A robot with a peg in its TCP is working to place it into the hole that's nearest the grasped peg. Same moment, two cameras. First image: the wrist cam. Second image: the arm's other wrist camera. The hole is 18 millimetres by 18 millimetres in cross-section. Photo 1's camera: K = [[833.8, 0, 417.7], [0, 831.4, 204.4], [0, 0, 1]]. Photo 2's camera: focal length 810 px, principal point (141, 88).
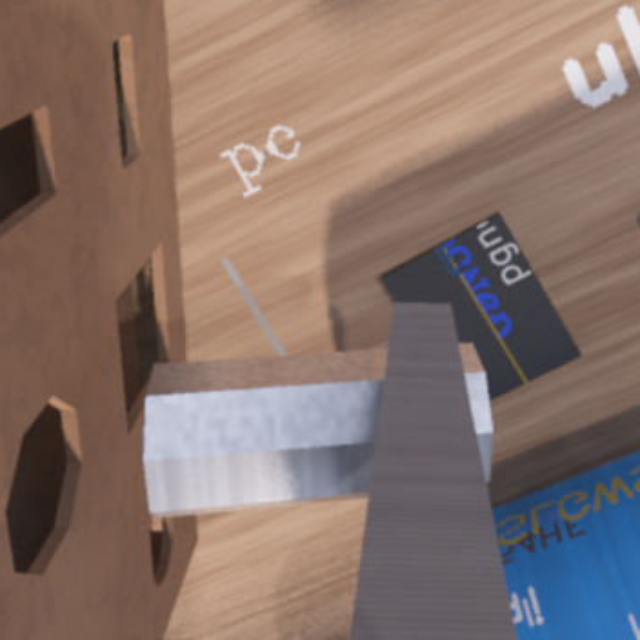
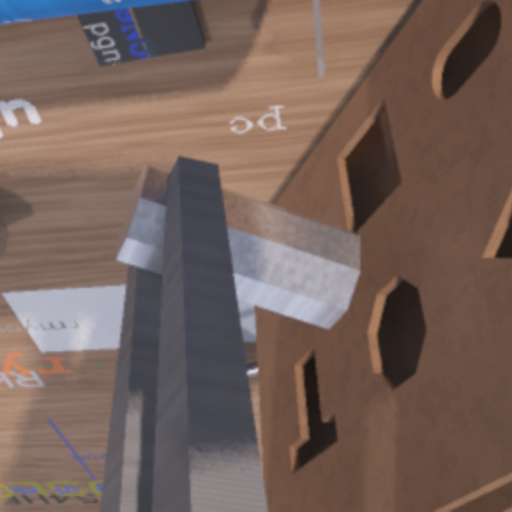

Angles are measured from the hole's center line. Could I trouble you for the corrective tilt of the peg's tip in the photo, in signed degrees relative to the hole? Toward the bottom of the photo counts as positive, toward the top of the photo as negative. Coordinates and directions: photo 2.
-7°
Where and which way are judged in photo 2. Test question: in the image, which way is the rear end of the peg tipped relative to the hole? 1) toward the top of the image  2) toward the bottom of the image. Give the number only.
1
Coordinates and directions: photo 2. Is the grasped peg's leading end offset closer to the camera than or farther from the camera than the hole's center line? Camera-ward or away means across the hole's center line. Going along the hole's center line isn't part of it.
Farther
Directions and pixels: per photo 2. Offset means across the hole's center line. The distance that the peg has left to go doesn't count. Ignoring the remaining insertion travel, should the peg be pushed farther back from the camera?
No.
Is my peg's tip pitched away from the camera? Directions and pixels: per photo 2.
No.
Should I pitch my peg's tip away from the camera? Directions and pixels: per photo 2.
Yes.
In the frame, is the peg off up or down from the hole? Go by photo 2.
up
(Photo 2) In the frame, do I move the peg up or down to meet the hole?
down
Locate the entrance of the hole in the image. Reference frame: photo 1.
(47, 485)
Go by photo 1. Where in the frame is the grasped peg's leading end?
(156, 440)
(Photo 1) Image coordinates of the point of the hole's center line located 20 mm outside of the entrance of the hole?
(229, 490)
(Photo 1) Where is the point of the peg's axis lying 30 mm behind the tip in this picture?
(404, 420)
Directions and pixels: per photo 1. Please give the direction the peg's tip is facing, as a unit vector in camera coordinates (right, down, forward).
[-0.99, 0.04, -0.16]
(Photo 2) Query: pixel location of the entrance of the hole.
(395, 331)
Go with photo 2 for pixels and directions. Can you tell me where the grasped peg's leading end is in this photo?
(338, 278)
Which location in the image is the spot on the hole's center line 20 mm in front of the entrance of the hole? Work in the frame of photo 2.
(288, 311)
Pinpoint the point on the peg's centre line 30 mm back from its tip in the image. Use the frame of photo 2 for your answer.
(180, 225)
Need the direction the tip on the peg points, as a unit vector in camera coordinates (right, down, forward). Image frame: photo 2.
[0.95, 0.32, 0.05]
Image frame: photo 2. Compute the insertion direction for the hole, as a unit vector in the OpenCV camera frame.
[0.96, 0.22, 0.17]
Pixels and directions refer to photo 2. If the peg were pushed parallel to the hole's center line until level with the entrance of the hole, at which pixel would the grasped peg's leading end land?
(387, 287)
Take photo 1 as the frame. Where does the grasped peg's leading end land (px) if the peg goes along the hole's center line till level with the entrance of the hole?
(77, 438)
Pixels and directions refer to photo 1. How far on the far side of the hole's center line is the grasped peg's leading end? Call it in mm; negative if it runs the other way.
6.7
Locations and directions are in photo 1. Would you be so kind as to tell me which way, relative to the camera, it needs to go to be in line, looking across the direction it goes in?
Toward the camera
